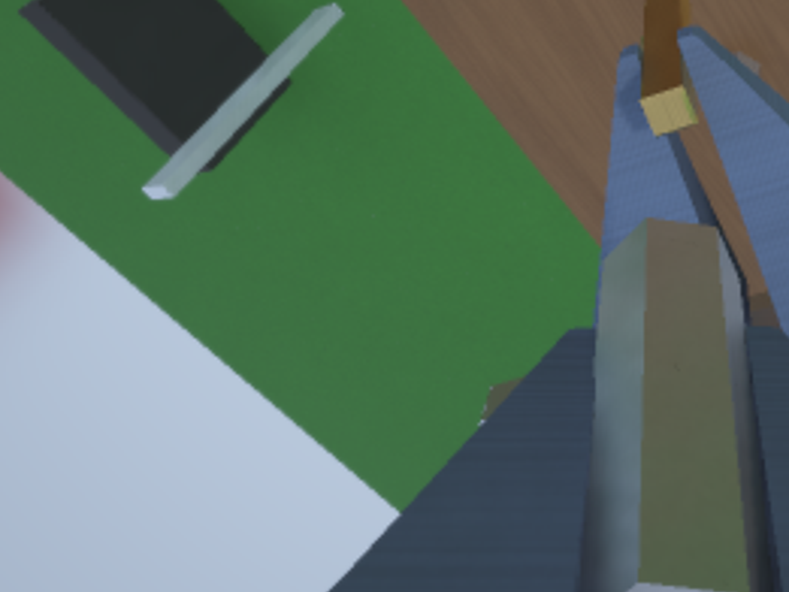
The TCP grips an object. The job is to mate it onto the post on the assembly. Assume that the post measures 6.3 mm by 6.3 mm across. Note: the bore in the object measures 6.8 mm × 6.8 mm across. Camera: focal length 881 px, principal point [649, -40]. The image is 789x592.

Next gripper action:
It's lined up and straight, so slide it straight on.
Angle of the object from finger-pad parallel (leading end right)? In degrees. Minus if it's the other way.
-0.1
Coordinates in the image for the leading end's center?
[671, 268]
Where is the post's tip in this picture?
[669, 114]
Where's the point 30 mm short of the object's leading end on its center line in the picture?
[676, 557]
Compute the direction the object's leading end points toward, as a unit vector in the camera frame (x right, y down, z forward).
[0.01, -0.37, 0.93]
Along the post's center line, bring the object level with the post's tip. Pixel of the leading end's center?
[669, 115]
